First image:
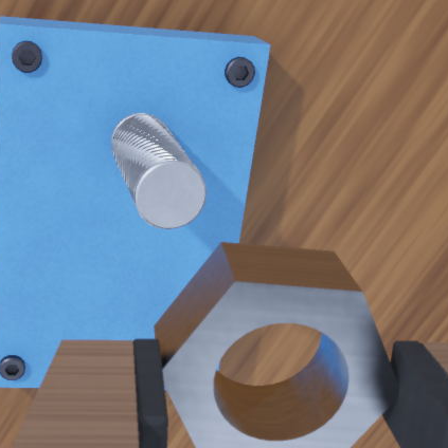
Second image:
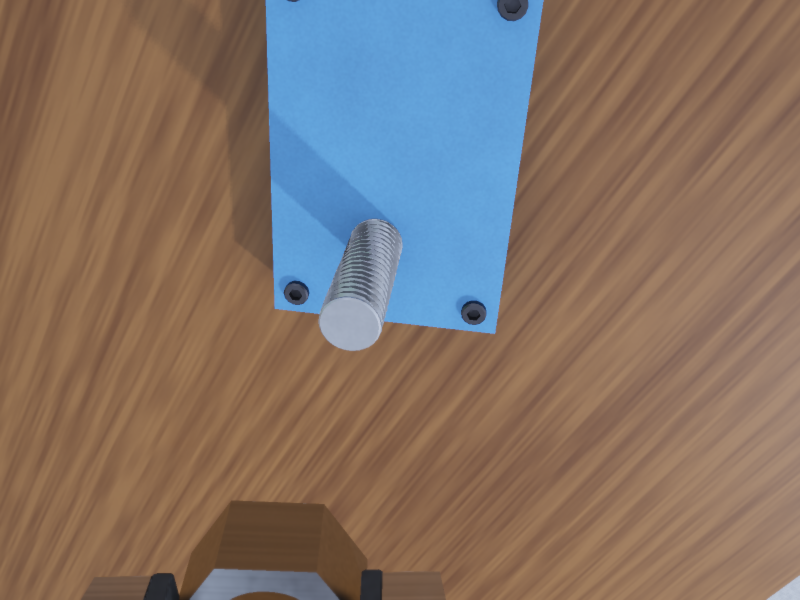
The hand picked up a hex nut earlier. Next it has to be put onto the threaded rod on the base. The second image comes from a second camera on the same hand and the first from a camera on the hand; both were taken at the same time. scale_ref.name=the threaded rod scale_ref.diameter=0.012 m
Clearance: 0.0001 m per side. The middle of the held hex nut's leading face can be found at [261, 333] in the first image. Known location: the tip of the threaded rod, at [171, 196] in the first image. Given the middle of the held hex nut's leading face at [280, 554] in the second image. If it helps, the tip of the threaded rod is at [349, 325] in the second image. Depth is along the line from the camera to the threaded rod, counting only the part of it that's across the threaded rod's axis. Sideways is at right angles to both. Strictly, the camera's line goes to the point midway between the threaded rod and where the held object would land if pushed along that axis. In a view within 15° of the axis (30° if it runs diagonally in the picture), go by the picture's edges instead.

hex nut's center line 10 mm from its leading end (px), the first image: [280, 382]
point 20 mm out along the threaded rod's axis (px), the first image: [197, 242]
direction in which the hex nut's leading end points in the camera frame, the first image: [0.00, -0.37, 0.93]
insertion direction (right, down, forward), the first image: [-0.11, -0.39, 0.91]
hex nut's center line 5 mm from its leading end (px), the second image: [274, 587]
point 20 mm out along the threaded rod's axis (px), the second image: [327, 392]
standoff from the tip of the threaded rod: 0.0507 m
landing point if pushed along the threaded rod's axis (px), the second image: [349, 335]
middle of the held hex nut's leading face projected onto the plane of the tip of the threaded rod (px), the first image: [171, 183]

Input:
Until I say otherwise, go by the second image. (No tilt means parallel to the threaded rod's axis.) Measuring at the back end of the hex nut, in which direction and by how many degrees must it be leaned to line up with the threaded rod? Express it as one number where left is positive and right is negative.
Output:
+6.8°

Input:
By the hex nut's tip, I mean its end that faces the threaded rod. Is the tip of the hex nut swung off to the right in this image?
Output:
No.

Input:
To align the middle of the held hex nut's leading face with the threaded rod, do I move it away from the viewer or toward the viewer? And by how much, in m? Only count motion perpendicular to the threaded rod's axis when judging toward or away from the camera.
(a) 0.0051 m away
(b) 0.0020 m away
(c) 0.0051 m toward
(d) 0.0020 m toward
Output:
d

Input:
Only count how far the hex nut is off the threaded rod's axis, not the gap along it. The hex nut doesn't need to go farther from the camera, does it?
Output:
No, it doesn't.

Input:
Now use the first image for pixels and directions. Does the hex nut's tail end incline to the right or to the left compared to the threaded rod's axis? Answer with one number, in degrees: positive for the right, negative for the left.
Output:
-4.9

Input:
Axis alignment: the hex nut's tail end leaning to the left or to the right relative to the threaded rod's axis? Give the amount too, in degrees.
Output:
4.9 degrees left
